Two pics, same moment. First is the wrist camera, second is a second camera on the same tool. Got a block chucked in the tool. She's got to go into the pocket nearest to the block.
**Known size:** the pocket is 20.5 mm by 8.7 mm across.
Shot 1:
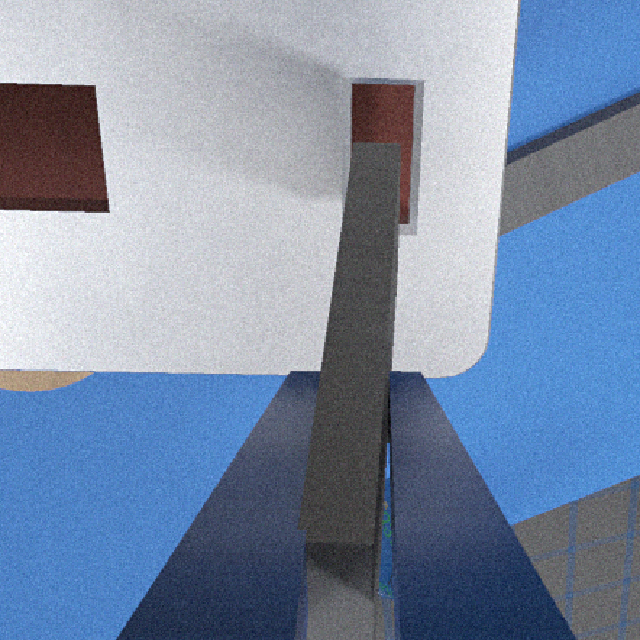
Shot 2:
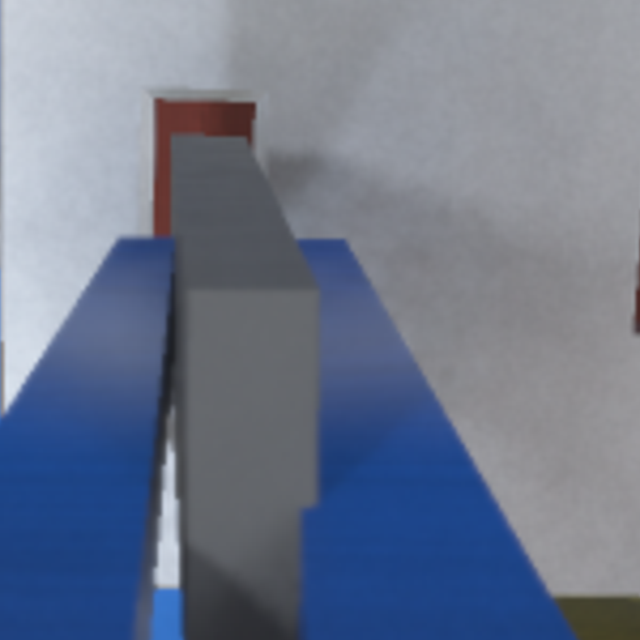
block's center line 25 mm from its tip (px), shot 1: [366, 310]
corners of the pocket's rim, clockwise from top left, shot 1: [351, 85], [415, 87], [409, 227], [349, 226]
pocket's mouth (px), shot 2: [201, 220]
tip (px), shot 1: [376, 206]
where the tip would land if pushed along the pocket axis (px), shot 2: [210, 210]
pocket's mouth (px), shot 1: [381, 159]
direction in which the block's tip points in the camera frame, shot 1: [0.02, -0.62, 0.79]
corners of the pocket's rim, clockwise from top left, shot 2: [153, 100], [255, 104], [248, 335], [149, 332]
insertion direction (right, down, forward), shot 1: [-0.03, -0.56, 0.83]

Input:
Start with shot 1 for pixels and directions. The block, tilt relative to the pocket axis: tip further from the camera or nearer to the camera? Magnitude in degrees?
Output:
nearer, 4°

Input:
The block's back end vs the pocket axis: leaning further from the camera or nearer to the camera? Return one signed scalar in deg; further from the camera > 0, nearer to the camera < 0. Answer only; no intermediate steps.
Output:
4

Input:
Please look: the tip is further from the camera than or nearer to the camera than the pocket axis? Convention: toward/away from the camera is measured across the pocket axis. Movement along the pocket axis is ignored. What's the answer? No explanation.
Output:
further

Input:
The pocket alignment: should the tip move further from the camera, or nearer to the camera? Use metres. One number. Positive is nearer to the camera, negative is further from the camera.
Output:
0.0008
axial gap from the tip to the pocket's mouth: 0.0142 m
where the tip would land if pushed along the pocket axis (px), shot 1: [376, 165]
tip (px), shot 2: [206, 246]
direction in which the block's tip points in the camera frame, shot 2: [-0.09, -0.18, 0.98]
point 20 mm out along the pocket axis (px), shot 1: [382, 219]

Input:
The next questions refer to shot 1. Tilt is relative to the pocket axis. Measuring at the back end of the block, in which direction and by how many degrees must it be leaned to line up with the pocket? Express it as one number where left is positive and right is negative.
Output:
-3°
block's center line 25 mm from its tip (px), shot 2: [217, 302]

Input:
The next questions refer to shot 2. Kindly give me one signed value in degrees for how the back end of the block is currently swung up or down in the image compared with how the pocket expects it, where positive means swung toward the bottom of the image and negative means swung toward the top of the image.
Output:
-4°

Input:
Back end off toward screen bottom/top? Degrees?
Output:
Toward screen top, 4°
